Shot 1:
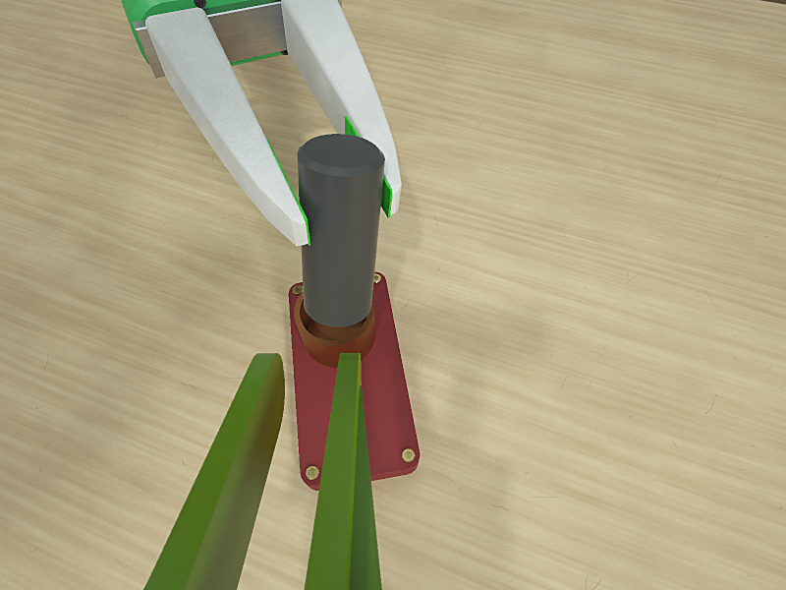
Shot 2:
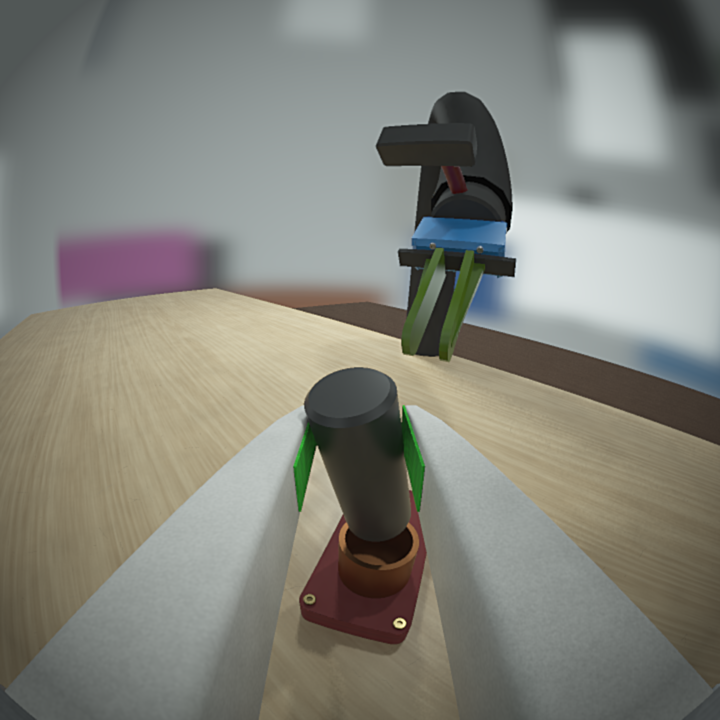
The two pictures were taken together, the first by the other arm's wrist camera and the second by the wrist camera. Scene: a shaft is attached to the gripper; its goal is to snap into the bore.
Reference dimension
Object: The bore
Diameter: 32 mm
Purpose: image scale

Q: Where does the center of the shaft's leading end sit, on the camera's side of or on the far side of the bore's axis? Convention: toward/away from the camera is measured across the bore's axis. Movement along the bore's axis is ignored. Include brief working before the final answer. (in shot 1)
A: Shot 1: lower end at (337, 305), bore at (334, 309)
Shot 2: lower end at (378, 515), bore at (379, 538)
Let g be the gap along the axis, d the offset away from shot 1's camera, and s the offset to the right in shot 1
s ≈ 2.0 mm
In shot 1 it looks 1.1 mm out along the axis: 0.5 g + 0.87 d - 0.01 s = 1.1
In shot 2 it looks 10.9 mm out along the axis: 0.65 g - 0.75 d + 0.04 s = 10.9
Solving: g = 10.9 mm, d = -5.0 mm
Final answer: Camera's side
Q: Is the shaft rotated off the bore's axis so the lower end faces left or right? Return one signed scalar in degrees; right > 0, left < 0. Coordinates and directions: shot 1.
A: -10
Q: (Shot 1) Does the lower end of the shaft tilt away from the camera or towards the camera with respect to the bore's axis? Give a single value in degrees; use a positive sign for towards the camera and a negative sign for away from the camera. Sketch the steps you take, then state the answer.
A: If it were straight, the shaft would be seen about 30° from end-on
It's seen about 46° from end-on
Its top leans 46 - 30 = 16° away from the camera, so its lower end points towards the camera
Final answer: 16
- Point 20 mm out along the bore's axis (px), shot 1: (328, 286)
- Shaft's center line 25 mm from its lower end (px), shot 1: (339, 261)
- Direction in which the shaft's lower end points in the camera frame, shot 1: [-0.10, 0.74, 0.67]
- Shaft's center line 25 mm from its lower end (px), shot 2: (370, 483)
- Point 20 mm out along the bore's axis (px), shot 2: (383, 509)
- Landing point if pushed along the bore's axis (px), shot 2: (376, 530)
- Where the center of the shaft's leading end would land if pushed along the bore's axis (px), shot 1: (340, 317)
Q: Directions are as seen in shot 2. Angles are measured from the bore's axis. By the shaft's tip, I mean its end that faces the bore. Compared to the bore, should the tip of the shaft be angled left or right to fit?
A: Left.
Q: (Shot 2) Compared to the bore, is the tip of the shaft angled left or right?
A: Right.
